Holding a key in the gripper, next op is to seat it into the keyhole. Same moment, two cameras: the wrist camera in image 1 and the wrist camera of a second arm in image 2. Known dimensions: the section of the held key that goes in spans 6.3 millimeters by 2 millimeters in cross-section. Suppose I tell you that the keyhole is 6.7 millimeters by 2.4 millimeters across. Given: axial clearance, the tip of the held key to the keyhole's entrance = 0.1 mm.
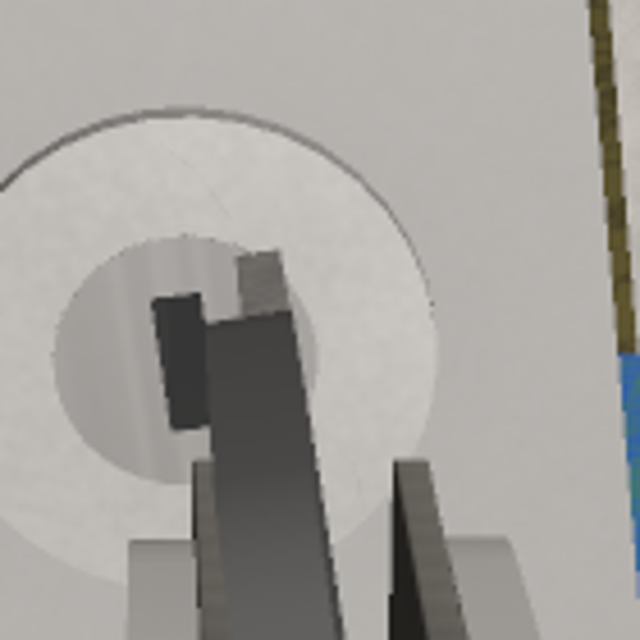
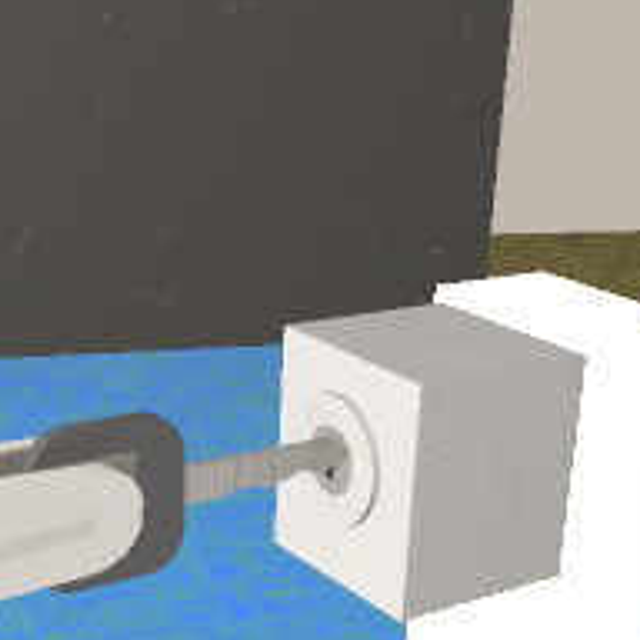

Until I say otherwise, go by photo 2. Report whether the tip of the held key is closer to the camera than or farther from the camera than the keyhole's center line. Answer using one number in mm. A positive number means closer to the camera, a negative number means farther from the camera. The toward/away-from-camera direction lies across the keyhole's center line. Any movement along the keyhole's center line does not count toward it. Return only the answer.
5

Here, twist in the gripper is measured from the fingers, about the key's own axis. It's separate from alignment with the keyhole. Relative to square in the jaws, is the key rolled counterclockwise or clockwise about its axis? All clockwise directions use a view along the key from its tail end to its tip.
counterclockwise

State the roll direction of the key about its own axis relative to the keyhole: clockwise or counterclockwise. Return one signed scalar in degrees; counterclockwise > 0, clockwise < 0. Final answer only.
1

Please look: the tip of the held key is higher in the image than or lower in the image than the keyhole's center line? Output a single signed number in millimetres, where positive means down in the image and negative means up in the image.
-1

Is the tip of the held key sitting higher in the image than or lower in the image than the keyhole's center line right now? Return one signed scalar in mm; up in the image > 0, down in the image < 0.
1

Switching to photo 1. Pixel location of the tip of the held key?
(266, 296)

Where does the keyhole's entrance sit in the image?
(185, 362)

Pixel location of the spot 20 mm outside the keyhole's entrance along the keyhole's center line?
(192, 535)

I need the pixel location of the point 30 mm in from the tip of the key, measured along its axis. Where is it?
(294, 562)

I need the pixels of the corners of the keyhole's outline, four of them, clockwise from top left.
(150, 298), (200, 291), (220, 425), (170, 432)

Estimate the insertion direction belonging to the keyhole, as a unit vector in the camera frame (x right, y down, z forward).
[-0.04, -0.46, 0.89]

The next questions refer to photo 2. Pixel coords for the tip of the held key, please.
(345, 453)

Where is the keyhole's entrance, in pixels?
(330, 460)

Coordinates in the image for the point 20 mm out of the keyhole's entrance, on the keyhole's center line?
(232, 481)

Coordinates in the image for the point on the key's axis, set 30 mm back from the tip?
(192, 484)

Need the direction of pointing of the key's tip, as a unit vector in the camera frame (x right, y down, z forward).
[0.81, -0.18, 0.56]

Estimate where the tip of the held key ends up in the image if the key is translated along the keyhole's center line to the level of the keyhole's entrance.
(346, 452)

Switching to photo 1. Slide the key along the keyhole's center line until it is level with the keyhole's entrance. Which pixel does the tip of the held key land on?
(266, 294)
